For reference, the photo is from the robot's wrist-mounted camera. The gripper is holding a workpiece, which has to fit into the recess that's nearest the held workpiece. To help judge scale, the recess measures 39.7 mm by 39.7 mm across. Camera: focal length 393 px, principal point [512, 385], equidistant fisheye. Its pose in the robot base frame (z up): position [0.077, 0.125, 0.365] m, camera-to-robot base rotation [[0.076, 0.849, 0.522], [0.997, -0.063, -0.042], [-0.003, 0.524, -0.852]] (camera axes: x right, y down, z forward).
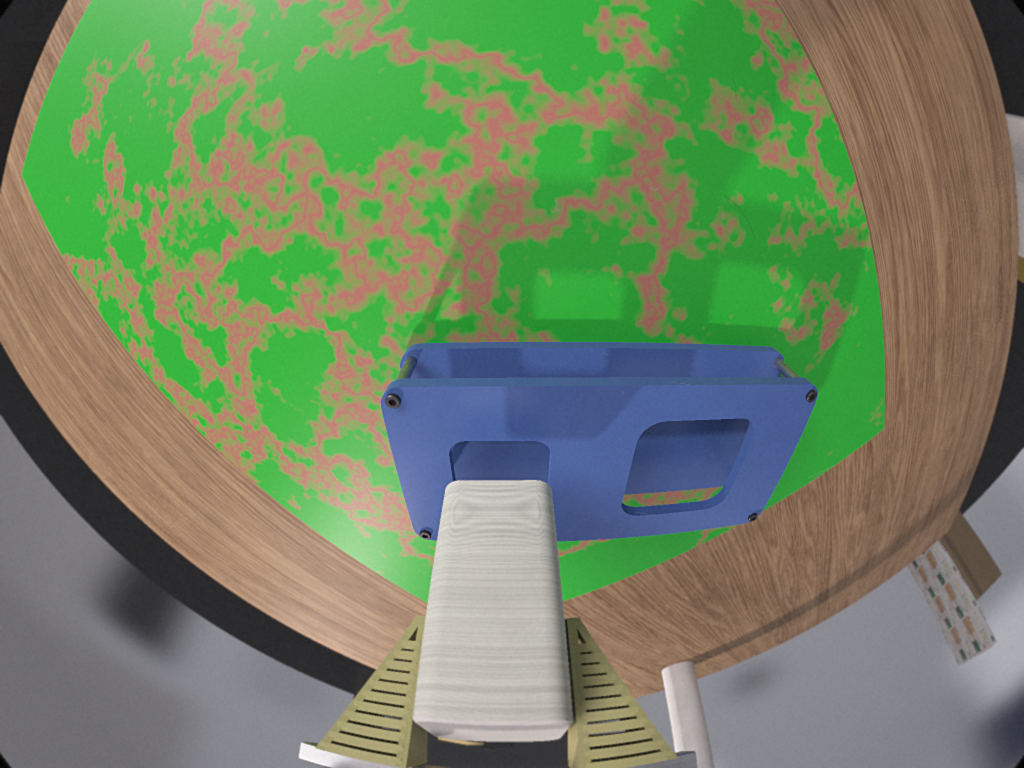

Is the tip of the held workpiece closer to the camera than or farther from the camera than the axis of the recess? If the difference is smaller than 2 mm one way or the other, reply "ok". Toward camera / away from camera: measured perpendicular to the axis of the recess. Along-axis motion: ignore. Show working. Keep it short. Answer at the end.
Leading end at [499, 513], recess at [500, 478]
Gap along the axis ≈ 19.9 mm
Pushed straight in, it lands at [501, 475]
Its miss has a component of 2.4 px closer to the camera
Scale that way ≈ 1.73 px/mm
Offset = 2.4 / 1.73 = 1.4 mm
Answer: ok

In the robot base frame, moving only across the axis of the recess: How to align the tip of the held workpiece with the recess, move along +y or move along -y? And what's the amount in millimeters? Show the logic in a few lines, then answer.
Move right ≈ 0.0 mm, along [0.12, 0.99, 0.00]
Move farther from the camera ≈ 1.4 mm, along [0.99, -0.12, 0.00]
y: 0.0 × 0.99 + 1.4 × -0.12 = -0.2 mm
Answer: 0.2 mm -y

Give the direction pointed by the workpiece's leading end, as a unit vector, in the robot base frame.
[0.00, -0.01, -1.00]

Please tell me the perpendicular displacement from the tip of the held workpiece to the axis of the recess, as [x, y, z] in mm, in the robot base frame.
[1.4, -0.2, 0.0]

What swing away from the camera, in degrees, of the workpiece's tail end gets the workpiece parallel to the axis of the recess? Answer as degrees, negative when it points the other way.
0

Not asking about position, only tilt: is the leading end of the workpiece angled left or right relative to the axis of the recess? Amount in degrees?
0°

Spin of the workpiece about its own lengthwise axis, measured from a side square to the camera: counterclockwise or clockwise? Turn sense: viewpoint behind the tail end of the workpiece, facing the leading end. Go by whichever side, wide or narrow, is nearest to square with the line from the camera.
Counterclockwise

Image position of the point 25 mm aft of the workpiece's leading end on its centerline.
[498, 571]

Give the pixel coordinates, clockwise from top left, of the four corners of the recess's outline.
[446, 440], [552, 440], [547, 509], [457, 509]

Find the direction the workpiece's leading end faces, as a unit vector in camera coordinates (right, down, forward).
[0.00, -0.52, 0.85]

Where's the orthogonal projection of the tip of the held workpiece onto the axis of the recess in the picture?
[499, 516]

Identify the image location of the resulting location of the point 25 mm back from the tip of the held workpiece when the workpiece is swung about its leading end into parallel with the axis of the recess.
[497, 571]

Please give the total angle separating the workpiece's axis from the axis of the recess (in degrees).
0
